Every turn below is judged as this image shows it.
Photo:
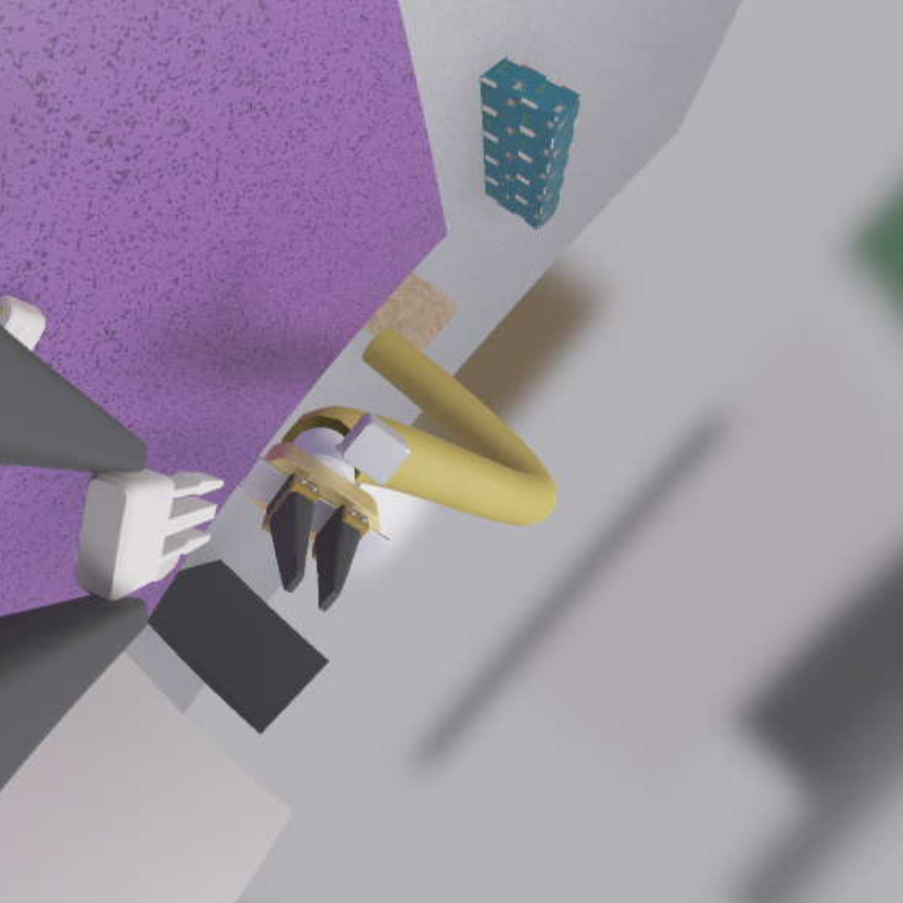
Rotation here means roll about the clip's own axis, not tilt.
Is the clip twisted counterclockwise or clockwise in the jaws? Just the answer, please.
clockwise
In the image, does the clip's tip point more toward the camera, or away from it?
away
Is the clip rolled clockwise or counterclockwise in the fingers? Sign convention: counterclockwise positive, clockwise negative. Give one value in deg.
-17
